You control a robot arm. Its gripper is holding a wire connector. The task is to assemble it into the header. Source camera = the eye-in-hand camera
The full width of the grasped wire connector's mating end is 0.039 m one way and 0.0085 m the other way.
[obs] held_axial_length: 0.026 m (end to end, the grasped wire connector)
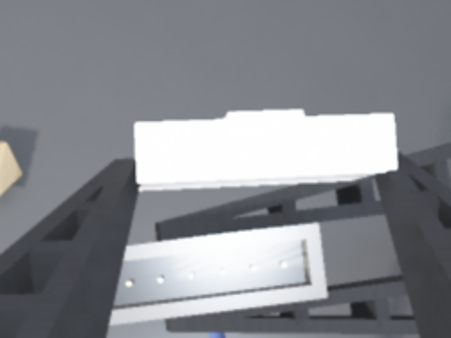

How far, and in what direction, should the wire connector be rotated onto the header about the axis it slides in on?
4 degrees counterclockwise
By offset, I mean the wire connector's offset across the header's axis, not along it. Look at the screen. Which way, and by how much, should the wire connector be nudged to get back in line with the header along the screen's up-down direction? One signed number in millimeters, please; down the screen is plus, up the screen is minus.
+20.7 mm
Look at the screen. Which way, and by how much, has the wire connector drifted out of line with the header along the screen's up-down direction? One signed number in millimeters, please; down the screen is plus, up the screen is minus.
-20.7 mm
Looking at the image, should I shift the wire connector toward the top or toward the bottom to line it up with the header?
Shift it toward the bottom of the image.
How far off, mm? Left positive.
-6.8 mm
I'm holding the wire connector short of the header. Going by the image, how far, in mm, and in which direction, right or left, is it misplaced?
6.8 mm, right
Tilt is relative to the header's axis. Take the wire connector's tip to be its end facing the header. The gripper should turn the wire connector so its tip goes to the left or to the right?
So the tip goes to the right.
